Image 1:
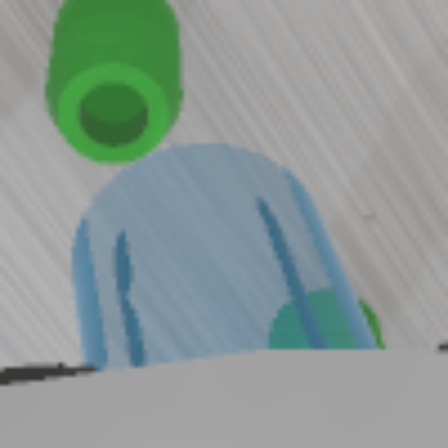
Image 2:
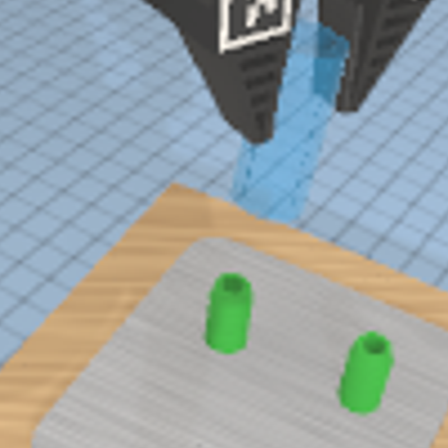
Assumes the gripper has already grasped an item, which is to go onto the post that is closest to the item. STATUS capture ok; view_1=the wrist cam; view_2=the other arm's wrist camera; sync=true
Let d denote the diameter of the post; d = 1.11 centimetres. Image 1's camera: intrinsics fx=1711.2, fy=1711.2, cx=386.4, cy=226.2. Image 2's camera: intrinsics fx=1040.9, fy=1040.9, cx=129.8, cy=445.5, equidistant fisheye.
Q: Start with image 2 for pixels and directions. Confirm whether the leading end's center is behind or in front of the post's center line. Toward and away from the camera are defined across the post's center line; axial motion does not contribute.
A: behind
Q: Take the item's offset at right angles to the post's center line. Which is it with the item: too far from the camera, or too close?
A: Too far from the camera, 3 mm.
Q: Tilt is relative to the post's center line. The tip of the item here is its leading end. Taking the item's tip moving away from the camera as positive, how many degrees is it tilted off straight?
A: -4°
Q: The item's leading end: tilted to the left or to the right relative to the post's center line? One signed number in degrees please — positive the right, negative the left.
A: -5
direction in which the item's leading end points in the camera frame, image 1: [-0.22, -0.43, 0.87]
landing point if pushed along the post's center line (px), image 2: x=255, y=278
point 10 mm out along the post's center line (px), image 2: x=237, y=253
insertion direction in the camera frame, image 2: [-0.03, 0.61, 0.79]
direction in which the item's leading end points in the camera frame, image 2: [-0.12, 0.65, 0.75]
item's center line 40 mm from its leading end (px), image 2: x=306, y=43
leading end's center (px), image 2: x=267, y=199
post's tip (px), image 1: x=113, y=114
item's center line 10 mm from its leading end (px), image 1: x=220, y=331
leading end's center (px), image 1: x=200, y=258
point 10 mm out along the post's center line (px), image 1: x=111, y=166
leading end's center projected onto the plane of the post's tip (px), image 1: x=191, y=118
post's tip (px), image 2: x=233, y=285
